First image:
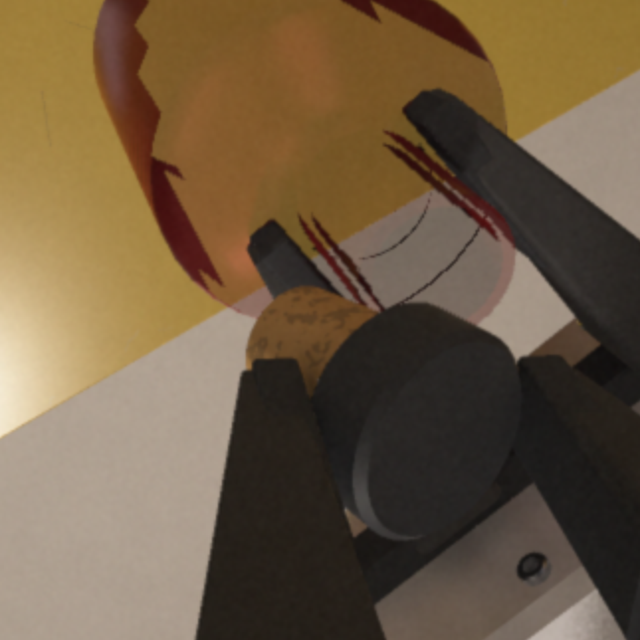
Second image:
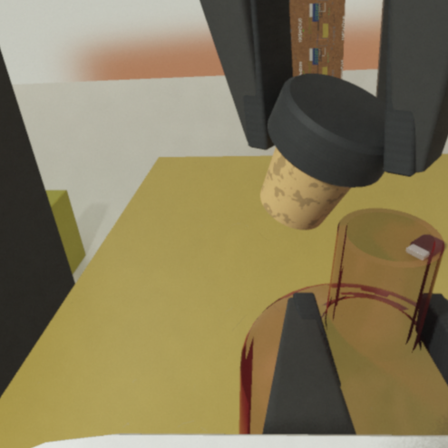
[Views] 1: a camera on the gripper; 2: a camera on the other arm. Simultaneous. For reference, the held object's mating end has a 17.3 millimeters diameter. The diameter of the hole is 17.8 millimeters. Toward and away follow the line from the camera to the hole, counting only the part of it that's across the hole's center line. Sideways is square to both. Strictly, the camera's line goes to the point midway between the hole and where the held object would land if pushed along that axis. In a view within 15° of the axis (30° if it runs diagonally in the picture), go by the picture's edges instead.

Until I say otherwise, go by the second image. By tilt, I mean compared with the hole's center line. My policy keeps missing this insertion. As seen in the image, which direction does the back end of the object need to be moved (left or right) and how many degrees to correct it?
Left, 20 degrees
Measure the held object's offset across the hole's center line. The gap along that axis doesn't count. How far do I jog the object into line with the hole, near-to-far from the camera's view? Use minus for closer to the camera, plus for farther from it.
-2.1 mm
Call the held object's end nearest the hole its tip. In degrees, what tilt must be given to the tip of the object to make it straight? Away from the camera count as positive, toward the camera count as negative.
-7°
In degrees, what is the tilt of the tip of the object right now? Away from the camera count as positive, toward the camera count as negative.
+7°
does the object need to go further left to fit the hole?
no
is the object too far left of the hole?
yes
